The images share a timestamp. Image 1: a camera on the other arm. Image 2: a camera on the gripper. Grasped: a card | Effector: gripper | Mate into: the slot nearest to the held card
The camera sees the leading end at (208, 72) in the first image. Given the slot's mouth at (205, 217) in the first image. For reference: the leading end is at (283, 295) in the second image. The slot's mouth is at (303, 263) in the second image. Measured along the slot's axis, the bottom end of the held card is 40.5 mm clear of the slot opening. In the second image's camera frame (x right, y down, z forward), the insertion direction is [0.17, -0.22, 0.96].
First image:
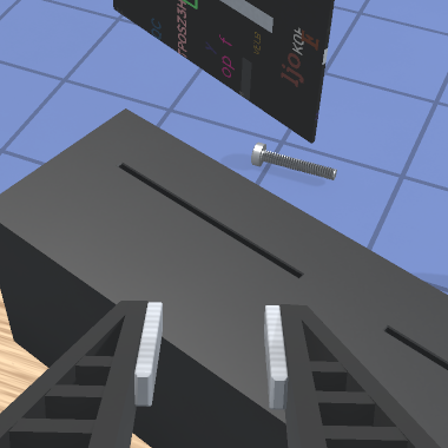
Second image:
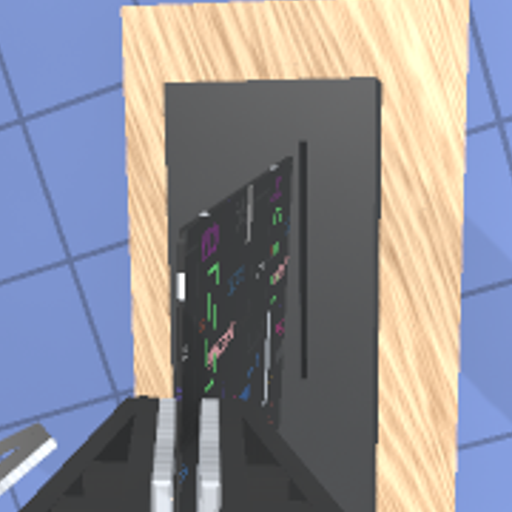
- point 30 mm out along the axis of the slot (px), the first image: (204, 112)
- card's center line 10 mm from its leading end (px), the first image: (209, 30)
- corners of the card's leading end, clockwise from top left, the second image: (288, 163), (293, 163), (279, 419), (275, 419)
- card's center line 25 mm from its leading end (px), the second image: (261, 326)
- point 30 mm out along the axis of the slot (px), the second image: (289, 281)
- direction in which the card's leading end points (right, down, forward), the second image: [0.22, -0.28, 0.93]
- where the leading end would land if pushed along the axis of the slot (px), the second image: (303, 268)
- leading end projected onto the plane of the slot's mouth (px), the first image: (209, 219)
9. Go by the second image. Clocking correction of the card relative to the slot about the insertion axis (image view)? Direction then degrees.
CCW 3.7 deg
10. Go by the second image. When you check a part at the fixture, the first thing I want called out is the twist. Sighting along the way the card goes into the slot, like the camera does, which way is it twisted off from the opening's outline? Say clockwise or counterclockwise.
clockwise
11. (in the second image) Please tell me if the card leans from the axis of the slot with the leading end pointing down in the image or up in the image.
up
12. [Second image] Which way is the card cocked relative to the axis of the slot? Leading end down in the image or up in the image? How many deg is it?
3.7 deg up
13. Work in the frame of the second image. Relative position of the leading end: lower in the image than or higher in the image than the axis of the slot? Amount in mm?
1.3 mm lower
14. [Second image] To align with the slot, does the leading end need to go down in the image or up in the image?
up
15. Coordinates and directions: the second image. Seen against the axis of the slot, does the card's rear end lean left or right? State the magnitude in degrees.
2.5 deg left
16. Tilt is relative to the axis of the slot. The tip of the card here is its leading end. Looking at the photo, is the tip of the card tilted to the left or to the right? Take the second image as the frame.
To the right.
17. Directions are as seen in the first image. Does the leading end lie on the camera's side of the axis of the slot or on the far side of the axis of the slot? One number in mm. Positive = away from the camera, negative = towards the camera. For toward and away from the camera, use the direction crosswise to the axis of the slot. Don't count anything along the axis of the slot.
-0.9
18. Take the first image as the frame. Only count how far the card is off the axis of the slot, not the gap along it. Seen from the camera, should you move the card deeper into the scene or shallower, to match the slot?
Deeper
